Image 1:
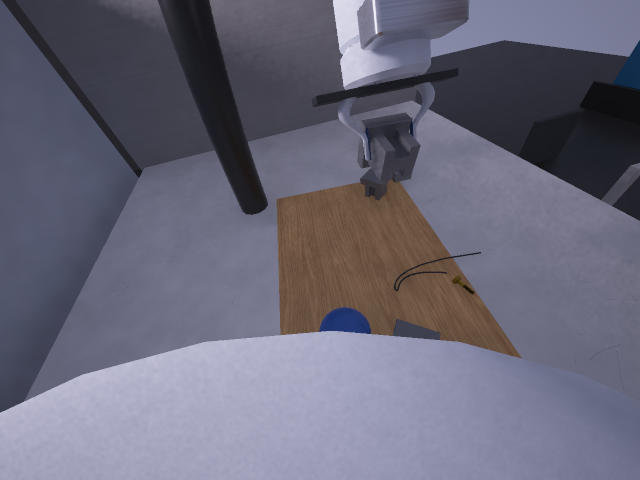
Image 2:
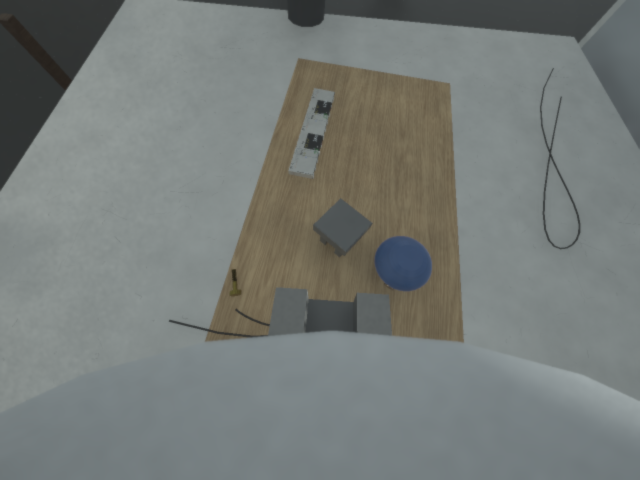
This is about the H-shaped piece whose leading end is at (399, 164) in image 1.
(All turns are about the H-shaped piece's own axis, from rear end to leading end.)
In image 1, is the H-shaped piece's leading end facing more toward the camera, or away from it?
Toward
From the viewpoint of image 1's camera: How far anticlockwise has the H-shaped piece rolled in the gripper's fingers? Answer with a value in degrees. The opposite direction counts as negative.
0
